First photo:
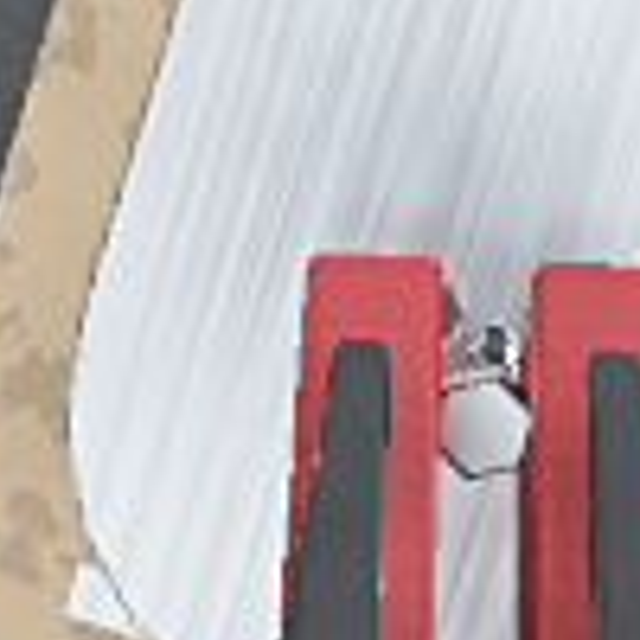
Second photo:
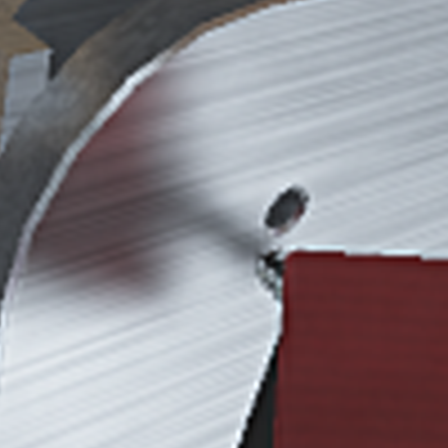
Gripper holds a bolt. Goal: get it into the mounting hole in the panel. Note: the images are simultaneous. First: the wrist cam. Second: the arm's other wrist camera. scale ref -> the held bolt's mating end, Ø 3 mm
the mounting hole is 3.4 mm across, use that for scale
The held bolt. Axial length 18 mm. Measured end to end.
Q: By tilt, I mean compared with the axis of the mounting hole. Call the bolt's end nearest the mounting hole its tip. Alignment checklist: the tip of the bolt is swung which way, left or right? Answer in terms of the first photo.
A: right
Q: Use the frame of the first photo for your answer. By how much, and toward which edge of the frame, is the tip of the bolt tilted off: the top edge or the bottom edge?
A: 9.0° toward the top edge
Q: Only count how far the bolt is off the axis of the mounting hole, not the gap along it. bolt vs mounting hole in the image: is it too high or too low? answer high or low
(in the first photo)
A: low
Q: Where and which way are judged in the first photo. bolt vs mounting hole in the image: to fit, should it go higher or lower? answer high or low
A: high
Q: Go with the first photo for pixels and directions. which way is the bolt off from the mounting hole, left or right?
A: right
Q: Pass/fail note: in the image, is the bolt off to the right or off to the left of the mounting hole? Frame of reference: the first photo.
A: Off to the right
